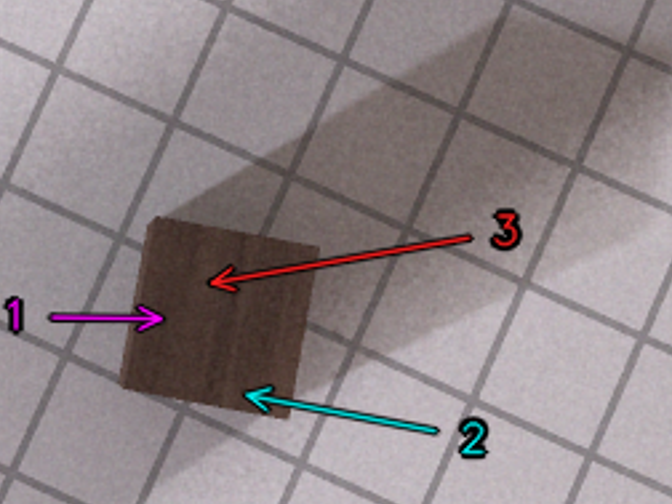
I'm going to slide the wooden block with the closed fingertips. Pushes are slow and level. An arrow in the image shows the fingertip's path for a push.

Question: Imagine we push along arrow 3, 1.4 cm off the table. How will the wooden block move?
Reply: It slides, and turns counterclockwise by about 40° (seen from above).
